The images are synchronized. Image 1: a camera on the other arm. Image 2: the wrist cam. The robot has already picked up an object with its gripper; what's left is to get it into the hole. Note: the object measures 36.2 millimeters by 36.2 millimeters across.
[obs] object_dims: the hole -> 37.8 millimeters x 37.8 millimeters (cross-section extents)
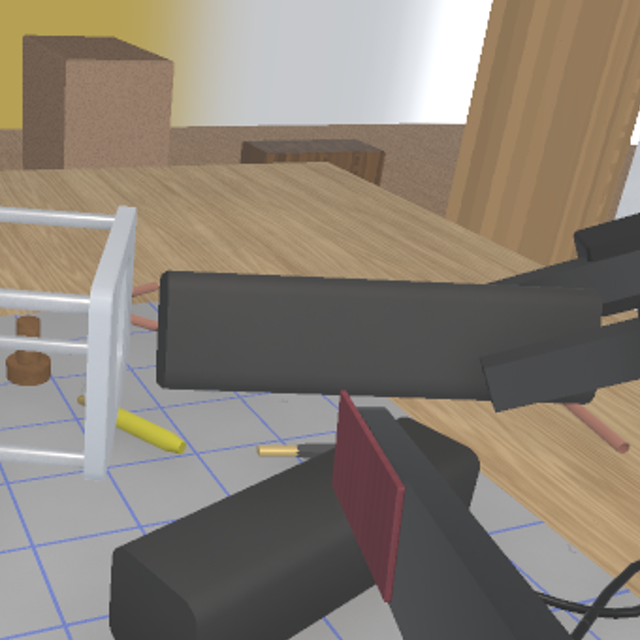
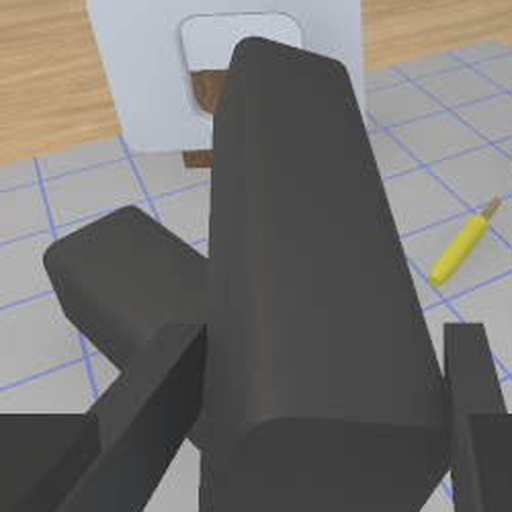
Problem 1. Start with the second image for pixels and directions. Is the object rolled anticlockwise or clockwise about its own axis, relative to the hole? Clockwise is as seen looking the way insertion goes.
Clockwise
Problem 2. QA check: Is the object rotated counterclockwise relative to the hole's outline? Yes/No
No
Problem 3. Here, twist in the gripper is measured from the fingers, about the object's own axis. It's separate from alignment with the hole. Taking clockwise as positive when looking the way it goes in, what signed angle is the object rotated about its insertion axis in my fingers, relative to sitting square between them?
24°
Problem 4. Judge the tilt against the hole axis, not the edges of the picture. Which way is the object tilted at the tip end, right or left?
Left
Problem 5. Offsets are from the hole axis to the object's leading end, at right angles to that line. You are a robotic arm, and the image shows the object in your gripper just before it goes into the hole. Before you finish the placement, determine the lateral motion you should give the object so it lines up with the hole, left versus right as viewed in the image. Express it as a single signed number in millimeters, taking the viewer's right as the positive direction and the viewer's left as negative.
-12.2 mm
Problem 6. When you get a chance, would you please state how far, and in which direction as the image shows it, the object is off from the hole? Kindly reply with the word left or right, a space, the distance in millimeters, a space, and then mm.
right 12.2 mm
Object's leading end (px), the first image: [162, 329]
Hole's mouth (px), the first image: [122, 328]
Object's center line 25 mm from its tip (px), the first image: [239, 332]
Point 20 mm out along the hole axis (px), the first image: [188, 334]
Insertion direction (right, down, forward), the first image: [-1.00, -0.08, 0.05]
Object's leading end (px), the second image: [281, 99]
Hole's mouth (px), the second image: [245, 71]
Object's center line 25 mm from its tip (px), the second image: [286, 141]
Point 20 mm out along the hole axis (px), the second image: [239, 101]
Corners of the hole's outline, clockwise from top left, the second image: [173, 18], [298, 13], [309, 119], [196, 125]
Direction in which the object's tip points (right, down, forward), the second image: [-0.21, -0.58, 0.79]
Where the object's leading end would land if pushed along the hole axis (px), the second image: [282, 82]
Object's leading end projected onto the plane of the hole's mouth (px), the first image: [125, 326]
